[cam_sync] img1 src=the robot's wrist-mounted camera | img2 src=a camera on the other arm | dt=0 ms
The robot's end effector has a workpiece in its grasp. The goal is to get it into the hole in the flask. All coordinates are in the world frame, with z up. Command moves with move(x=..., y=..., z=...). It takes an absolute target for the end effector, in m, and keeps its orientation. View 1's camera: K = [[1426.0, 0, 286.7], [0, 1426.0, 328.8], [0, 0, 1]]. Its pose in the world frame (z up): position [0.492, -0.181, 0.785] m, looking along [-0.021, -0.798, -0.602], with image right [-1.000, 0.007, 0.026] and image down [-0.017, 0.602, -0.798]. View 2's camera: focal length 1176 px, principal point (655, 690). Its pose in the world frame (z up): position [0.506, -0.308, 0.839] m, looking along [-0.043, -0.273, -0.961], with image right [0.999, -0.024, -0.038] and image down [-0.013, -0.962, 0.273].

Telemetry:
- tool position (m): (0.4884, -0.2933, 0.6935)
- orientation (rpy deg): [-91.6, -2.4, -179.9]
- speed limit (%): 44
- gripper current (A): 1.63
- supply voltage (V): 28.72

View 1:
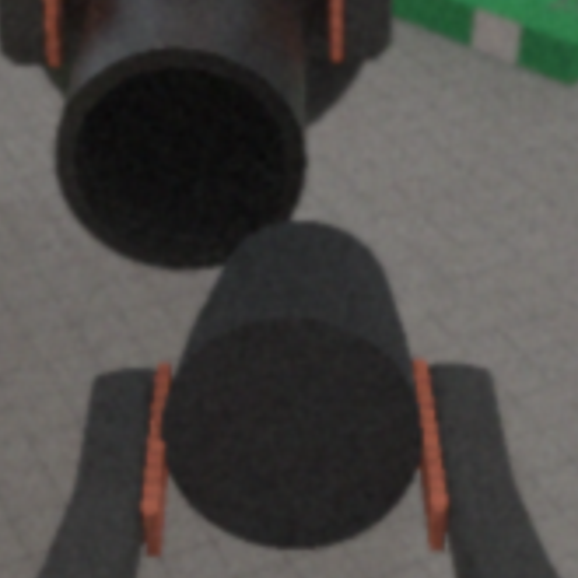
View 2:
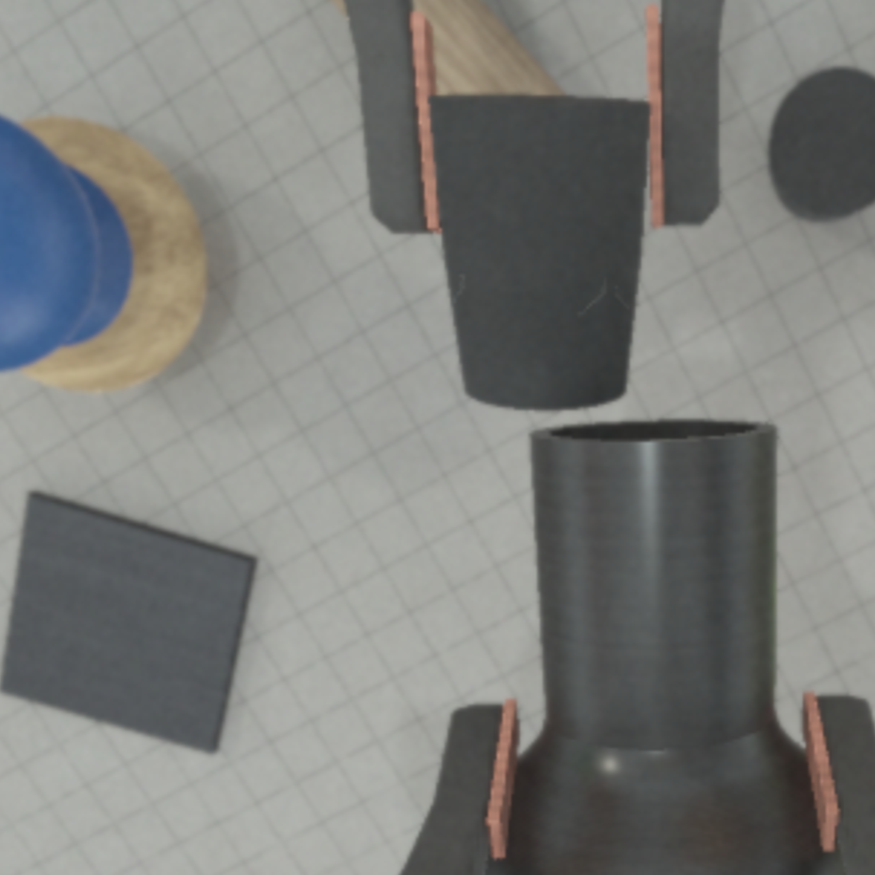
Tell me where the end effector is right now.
(0.4884, -0.2933, 0.6935)
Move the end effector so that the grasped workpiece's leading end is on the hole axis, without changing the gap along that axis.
move(x=0.5022, y=-0.2937, z=0.7088)
